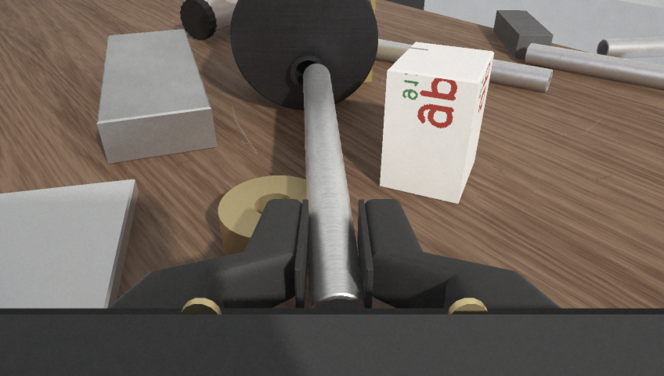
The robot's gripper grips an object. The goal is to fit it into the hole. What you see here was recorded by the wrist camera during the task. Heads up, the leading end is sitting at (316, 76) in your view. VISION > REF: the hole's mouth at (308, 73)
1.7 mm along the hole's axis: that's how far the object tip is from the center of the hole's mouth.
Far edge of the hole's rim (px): (307, 87)
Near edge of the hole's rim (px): (310, 60)
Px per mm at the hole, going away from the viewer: 2.5
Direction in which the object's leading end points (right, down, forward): [-0.06, -0.55, 0.84]
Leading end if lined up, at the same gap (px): (308, 75)
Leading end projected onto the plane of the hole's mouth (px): (316, 75)
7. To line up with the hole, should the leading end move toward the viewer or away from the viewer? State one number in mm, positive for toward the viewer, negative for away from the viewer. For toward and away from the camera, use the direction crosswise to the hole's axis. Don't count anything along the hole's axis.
0.1
